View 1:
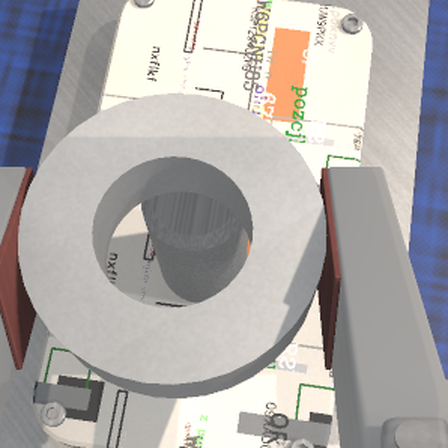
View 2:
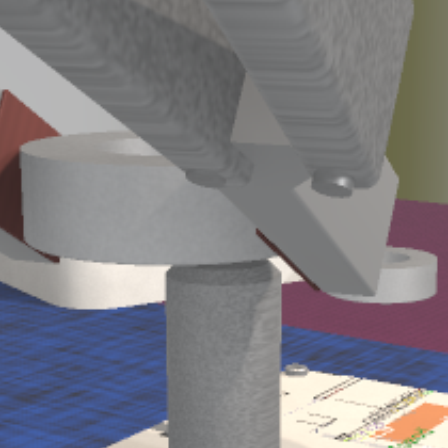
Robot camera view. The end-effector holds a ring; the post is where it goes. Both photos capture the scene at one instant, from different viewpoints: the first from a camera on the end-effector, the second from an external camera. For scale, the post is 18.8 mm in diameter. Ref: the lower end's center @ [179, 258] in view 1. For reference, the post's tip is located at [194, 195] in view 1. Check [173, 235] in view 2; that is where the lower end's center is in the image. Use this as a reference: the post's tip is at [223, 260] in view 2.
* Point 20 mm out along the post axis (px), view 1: [186, 144]
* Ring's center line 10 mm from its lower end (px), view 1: [174, 237]
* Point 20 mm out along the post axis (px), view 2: [222, 135]
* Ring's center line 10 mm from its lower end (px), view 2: [172, 169]
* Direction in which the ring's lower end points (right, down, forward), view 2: [-0.01, 0.97, 0.26]
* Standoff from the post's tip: 6.2 mm
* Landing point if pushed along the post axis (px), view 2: [174, 275]
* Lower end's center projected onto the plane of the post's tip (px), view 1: [182, 270]
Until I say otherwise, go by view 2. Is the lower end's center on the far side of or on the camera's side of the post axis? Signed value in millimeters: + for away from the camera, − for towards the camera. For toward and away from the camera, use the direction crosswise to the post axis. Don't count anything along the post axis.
-11.2
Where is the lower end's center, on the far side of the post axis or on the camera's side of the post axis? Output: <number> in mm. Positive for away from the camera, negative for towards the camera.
-11.2
